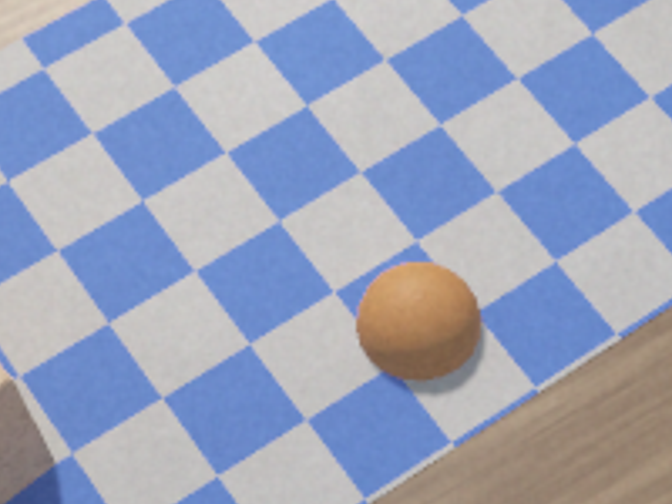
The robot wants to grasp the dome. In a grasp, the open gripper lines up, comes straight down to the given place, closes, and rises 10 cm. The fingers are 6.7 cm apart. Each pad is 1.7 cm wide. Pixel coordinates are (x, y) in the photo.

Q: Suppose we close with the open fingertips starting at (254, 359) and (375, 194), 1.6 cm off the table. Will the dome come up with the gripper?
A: No.
